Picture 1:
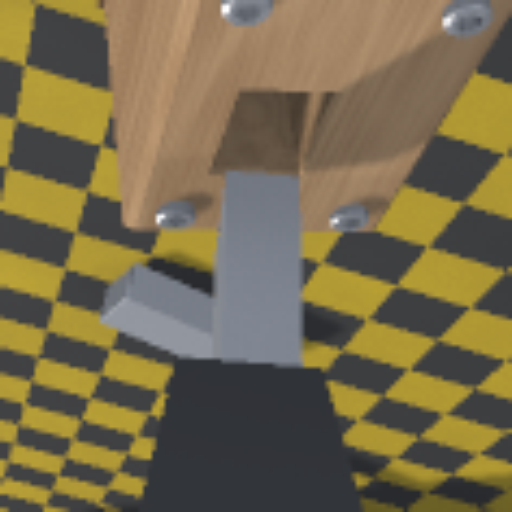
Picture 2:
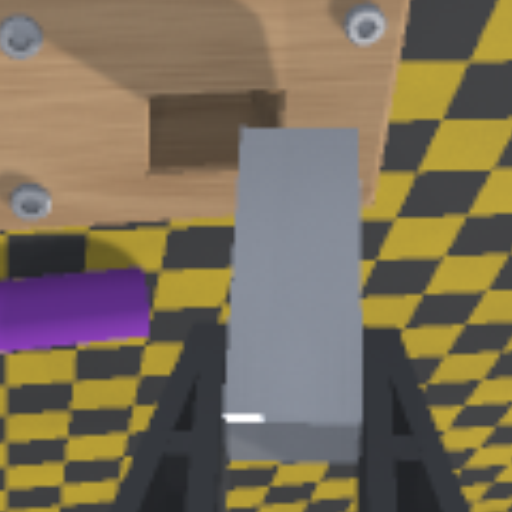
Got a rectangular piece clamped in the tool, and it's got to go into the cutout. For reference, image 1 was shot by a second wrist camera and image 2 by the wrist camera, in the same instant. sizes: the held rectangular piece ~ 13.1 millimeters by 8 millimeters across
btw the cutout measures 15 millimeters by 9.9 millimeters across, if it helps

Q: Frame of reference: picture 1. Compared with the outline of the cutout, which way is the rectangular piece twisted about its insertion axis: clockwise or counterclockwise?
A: It's twisted counterclockwise.
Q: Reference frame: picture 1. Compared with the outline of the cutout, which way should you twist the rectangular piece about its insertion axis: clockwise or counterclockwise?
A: Twist it clockwise.
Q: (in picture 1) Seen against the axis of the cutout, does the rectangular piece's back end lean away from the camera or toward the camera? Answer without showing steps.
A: toward
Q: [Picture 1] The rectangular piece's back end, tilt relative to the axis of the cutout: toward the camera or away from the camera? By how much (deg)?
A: toward, 15°
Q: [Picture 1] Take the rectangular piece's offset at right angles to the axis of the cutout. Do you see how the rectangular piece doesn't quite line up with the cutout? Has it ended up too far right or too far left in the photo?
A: It's ended up too far left.
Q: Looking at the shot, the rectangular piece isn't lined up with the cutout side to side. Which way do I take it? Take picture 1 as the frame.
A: Right
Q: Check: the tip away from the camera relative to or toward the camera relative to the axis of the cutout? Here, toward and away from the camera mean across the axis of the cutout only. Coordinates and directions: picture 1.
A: away
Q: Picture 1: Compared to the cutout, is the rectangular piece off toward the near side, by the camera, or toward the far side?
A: Toward the far side, 8.6 mm.
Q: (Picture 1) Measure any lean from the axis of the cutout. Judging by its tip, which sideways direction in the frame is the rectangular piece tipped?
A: Right
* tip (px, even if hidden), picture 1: (256, 213)
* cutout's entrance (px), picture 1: (272, 136)
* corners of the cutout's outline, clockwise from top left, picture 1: (243, 93), (335, 96), (298, 174), (214, 173)
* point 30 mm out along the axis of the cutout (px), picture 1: (308, 394)
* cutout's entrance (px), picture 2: (214, 133)
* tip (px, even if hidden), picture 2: (299, 150)
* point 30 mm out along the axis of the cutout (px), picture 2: (267, 308)
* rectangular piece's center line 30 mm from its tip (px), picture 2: (294, 365)
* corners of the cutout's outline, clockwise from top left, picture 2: (150, 99), (281, 93), (274, 164), (149, 171)
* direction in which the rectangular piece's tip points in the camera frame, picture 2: [0.04, -0.81, 0.59]
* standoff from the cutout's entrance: 4.2 mm
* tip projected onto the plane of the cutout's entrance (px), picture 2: (291, 130)
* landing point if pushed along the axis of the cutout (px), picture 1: (252, 181)
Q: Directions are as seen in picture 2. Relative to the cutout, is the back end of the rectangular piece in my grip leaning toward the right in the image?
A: No
